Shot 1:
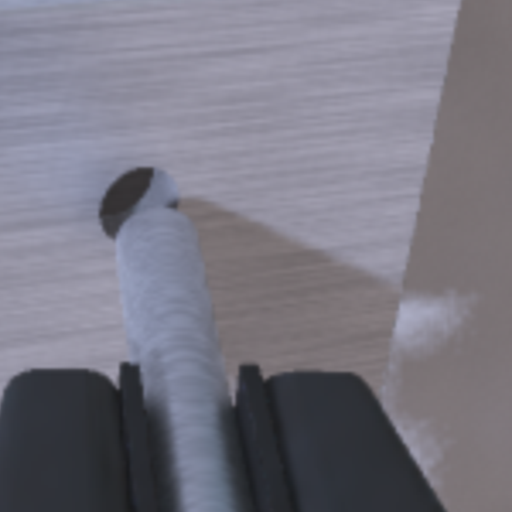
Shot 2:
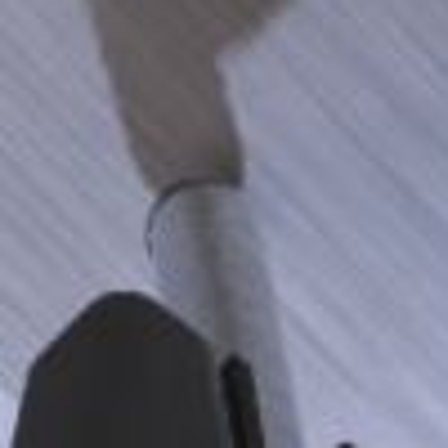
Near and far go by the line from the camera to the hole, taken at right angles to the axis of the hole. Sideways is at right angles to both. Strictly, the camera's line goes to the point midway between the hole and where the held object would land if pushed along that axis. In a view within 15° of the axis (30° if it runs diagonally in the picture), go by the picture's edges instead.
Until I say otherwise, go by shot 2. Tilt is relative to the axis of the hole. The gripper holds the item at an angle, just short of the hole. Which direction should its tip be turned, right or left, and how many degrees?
Right, 18 degrees
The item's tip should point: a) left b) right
b
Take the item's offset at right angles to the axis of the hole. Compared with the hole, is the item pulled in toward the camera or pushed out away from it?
Pulled in
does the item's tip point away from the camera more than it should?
no
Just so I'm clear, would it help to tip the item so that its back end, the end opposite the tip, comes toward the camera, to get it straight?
Yes
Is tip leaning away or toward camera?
toward
